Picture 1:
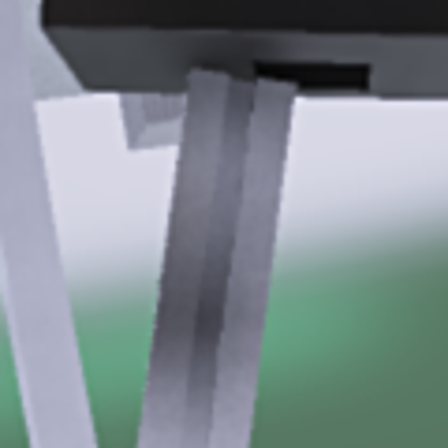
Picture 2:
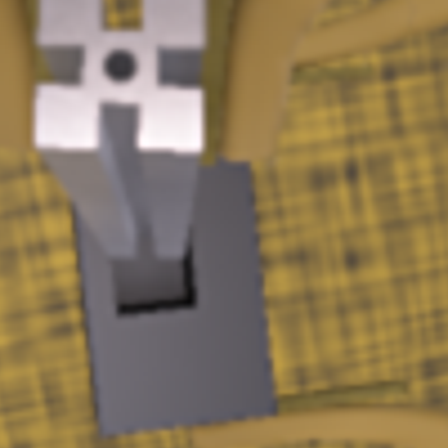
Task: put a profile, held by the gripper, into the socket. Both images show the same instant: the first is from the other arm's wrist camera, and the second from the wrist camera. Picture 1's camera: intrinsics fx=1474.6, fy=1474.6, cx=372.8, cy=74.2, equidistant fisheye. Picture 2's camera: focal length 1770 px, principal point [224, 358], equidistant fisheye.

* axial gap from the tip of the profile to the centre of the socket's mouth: 1.0 mm
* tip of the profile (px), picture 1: [240, 84]
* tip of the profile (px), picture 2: [147, 220]
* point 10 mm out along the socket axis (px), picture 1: [309, 178]
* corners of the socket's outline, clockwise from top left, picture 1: [251, 60], [371, 63], [368, 90], [257, 87]
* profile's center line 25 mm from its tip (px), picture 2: [145, 206]

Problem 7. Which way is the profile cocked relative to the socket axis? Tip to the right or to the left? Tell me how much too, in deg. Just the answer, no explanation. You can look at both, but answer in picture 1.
right, 6 deg

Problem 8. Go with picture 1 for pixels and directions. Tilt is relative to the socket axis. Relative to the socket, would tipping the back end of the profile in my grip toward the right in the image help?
Yes
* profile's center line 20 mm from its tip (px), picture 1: [211, 290]
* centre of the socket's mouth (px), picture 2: [153, 271]
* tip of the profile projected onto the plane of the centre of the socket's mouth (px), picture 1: [240, 74]
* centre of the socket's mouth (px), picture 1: [312, 76]
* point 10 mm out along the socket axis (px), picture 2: [158, 275]

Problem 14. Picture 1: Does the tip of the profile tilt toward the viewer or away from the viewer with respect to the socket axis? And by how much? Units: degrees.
toward, 4 deg

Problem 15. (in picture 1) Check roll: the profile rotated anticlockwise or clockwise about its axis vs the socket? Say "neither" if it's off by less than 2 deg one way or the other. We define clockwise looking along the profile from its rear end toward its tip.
clockwise
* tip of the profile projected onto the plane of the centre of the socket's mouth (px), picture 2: [147, 220]
